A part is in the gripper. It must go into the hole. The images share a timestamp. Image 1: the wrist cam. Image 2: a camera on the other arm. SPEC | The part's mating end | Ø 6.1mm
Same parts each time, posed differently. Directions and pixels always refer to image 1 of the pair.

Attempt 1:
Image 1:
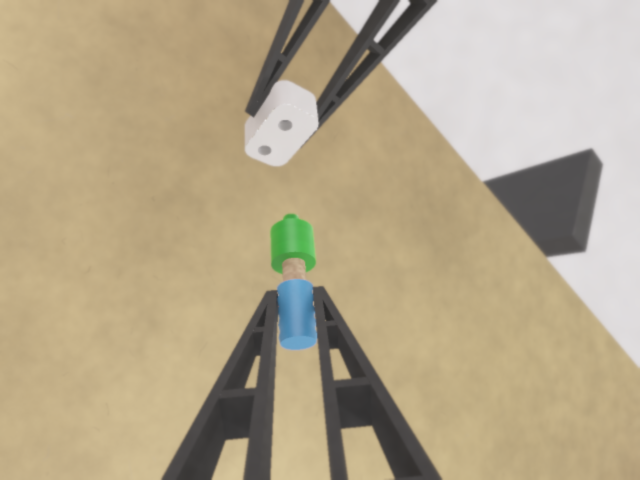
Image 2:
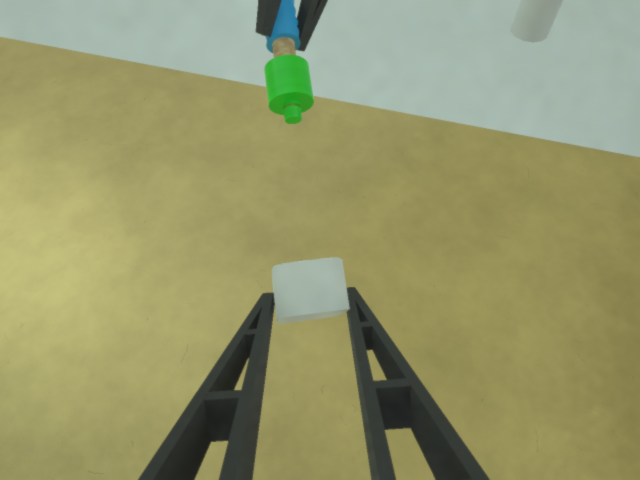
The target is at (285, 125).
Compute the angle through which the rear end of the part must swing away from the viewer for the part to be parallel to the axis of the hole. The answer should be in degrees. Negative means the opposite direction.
0

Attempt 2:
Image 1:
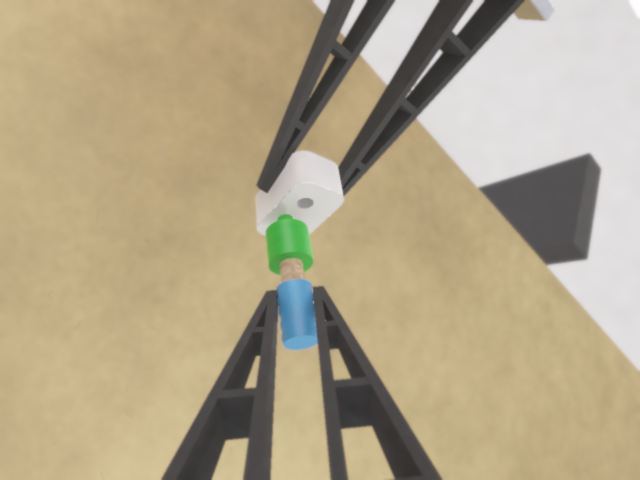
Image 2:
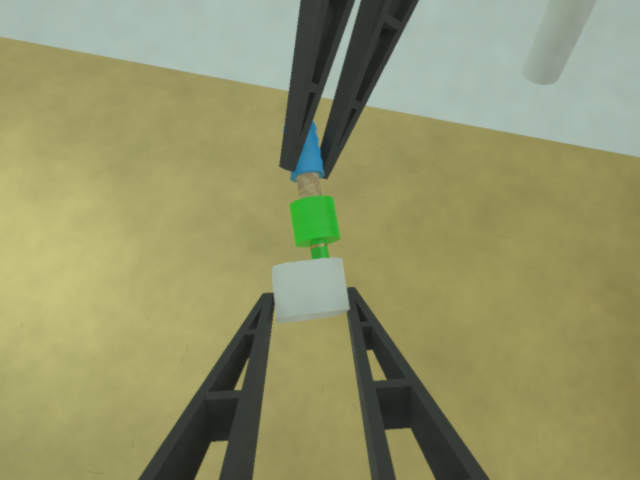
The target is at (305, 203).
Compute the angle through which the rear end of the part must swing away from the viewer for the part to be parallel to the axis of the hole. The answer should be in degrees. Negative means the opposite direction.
0

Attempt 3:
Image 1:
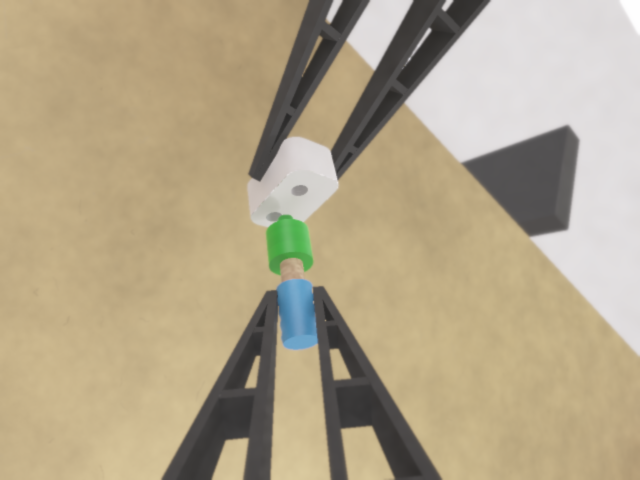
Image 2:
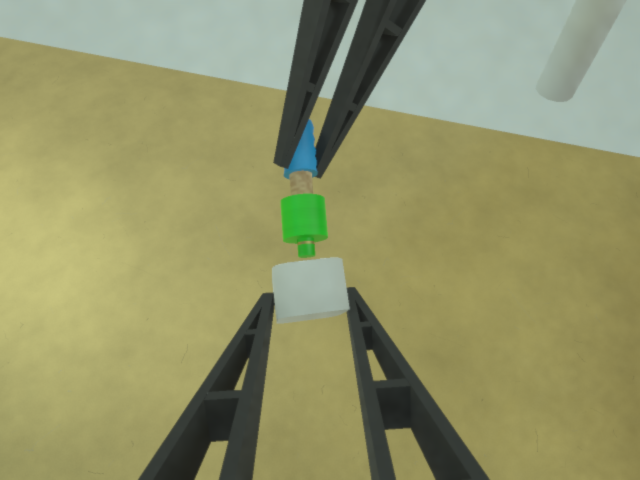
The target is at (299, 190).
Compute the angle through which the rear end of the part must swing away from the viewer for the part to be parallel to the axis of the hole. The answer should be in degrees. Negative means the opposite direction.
+3

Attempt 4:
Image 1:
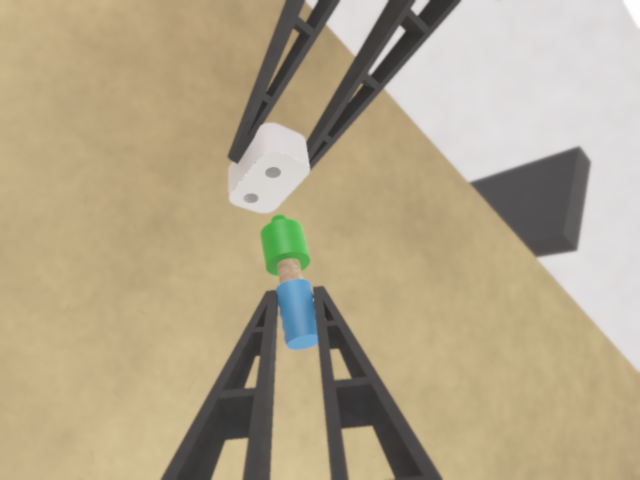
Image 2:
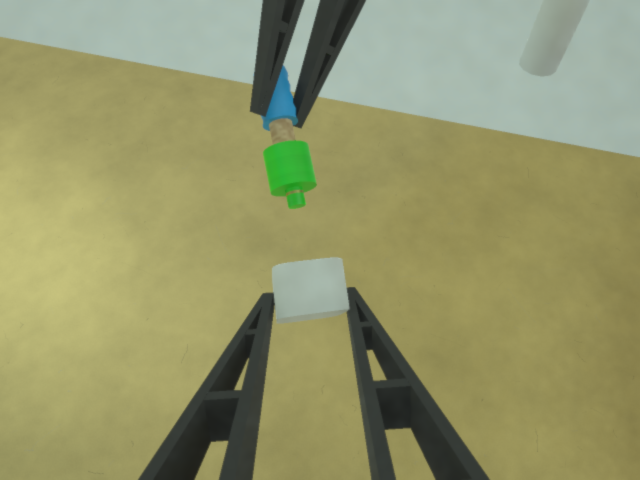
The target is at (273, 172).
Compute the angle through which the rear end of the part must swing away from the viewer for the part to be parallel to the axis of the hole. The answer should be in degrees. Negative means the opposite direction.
0
